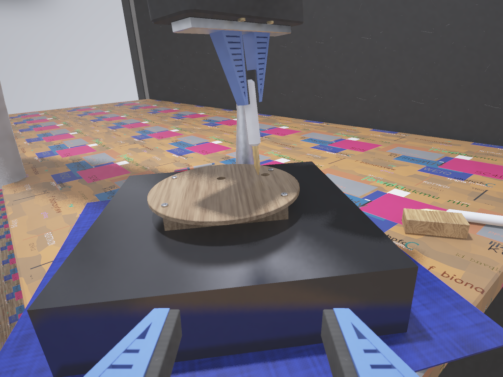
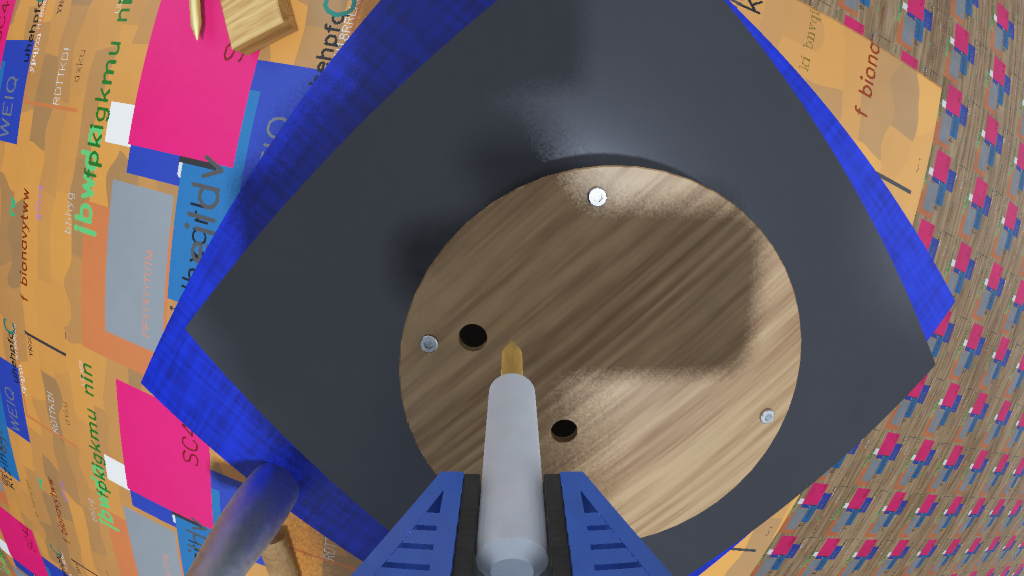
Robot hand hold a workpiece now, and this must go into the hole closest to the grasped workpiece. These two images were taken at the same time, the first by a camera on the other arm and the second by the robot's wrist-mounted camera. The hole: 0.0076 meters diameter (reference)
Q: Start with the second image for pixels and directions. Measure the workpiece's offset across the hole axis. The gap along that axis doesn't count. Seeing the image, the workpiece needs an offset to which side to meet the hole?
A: The left

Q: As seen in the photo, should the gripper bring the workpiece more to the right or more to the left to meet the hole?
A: It should bring it more to the left.

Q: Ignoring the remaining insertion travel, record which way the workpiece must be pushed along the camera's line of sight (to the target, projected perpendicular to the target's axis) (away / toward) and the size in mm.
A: Away, 1.5 mm

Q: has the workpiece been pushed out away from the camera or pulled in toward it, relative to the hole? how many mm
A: pulled in toward the camera, 1.5 mm

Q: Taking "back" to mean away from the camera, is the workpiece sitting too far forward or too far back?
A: too far forward

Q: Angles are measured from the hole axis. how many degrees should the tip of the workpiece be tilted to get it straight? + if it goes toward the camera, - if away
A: -4°

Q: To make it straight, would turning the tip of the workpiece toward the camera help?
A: No

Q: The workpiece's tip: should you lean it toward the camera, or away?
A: away
